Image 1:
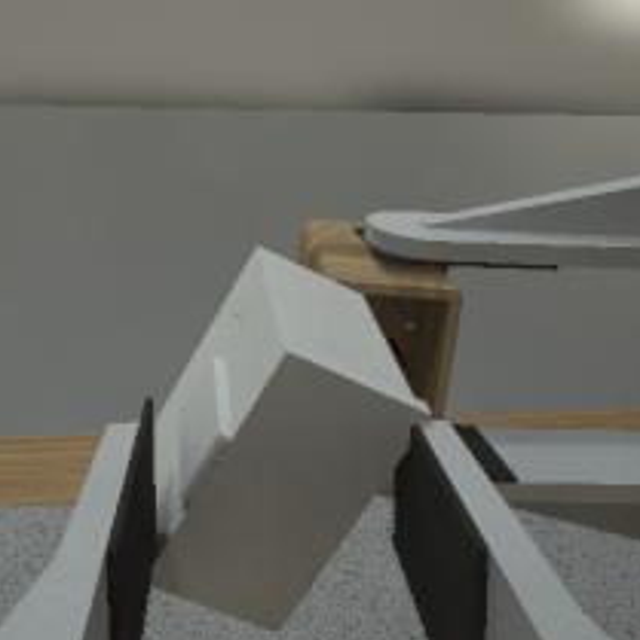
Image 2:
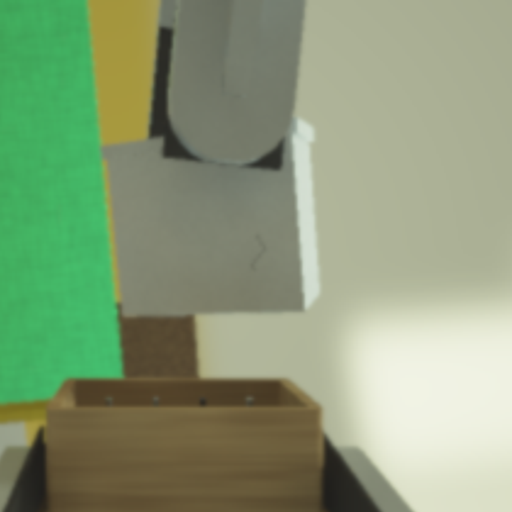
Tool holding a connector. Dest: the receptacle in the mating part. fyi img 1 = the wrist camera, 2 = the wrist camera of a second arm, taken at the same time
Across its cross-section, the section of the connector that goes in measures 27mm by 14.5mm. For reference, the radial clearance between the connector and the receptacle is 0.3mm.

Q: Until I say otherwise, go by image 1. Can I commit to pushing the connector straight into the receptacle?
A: Not yet. Tilt the connector's back end 2.1° left and 6.5° towards the camera, pivoting on its leading end. Twist it 23.0° counterclockwise, as seen from its back end. Move the connector 15 mm right and 13 mm away from the camera. Then guide it straight in.
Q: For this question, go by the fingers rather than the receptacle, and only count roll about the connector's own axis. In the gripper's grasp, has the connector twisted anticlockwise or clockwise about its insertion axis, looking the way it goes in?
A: Clockwise
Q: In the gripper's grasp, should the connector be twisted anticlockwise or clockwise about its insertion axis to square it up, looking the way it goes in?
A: Anticlockwise
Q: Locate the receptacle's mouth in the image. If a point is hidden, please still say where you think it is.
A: (382, 389)
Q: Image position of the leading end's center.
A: (256, 358)
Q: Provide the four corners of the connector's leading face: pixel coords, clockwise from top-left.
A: (257, 244), (362, 293), (255, 460), (155, 419)
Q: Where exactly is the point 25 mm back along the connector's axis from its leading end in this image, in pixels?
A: (281, 498)
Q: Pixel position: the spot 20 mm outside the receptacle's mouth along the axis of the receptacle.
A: (415, 473)
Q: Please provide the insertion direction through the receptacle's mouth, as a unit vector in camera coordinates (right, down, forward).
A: [0.02, -0.23, 0.97]
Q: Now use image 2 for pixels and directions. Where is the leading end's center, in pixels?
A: (222, 306)
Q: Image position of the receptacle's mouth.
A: (180, 391)
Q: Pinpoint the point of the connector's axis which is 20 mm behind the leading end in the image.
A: (211, 174)
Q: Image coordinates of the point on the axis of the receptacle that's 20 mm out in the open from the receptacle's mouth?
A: (180, 229)
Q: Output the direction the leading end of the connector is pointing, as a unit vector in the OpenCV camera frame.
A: [0.10, 0.99, 0.09]
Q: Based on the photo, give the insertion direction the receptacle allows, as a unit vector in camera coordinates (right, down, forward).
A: [0.00, 1.00, 0.01]
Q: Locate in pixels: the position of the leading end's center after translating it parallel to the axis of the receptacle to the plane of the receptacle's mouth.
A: (222, 366)
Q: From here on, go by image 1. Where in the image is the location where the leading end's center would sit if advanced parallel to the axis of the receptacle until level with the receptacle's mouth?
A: (254, 328)
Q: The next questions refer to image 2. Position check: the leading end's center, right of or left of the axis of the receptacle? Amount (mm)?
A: Right, 6 mm
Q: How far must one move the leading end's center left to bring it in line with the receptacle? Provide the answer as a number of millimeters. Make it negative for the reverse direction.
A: 6
